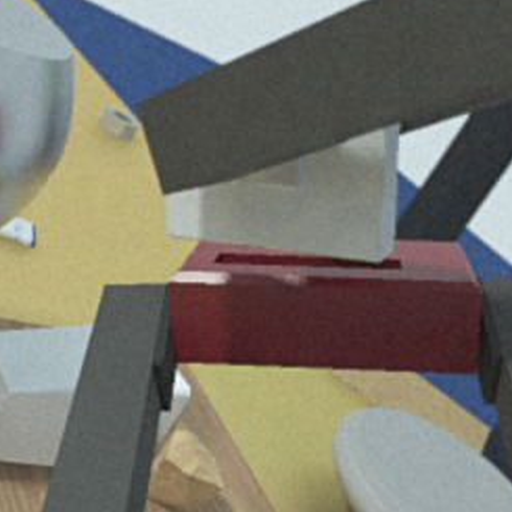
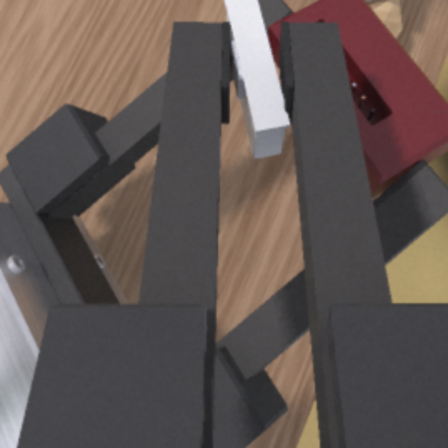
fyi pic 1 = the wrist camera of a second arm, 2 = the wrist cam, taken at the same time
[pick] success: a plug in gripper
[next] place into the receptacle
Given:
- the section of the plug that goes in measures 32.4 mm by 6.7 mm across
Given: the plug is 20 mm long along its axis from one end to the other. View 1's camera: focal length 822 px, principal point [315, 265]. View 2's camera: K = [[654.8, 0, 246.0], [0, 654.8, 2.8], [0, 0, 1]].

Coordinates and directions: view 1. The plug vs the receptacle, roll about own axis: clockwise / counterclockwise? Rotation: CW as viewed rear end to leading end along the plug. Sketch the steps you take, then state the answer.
Across its leading end, its midline runs from [177, 231] to [387, 257]
Matched to the receptacle, that would run from [163, 239] to [392, 247]
So it's rolled about 19° clockwise
Answer: clockwise
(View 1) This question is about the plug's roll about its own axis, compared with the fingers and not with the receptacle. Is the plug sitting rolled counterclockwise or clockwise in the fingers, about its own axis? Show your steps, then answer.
Across its leading end, its midline runs from [177, 231] to [387, 257]
Square in the fingers, that would run from [190, 226] to [377, 262]
So it's rolled about 12° counterclockwise
Answer: counterclockwise
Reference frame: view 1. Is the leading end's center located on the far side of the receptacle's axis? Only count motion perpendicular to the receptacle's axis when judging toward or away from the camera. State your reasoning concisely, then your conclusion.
View 1: leading end at [277, 243], receptacle at [308, 261]
View 2: leading end at [252, 93], receptacle at [345, 69]
Let g be the gap along the axis, d the offset away from view 1's camera, and s the offset to the right in view 1
s ≈ -4.9 mm
In view 1 it looks 2.4 mm out along the axis: 0.96 g + 0.27 d = 2.4
In view 2 it looks -12.7 mm out along the axis: 0.47 g + 0.73 d - 0.5 s = -12.7
Solving: g = 10.2 mm, d = -27.3 mm
Answer: no
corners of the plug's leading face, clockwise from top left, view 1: [165, 236], [188, 226], [394, 251], [380, 263]
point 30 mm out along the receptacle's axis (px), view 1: [311, 87]
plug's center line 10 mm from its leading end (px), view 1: [277, 173]
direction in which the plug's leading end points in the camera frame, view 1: [-0.02, 0.96, 0.28]
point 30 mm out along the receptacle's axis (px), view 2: [365, 11]
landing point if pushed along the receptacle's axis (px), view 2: [251, 109]
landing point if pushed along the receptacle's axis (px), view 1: [276, 312]
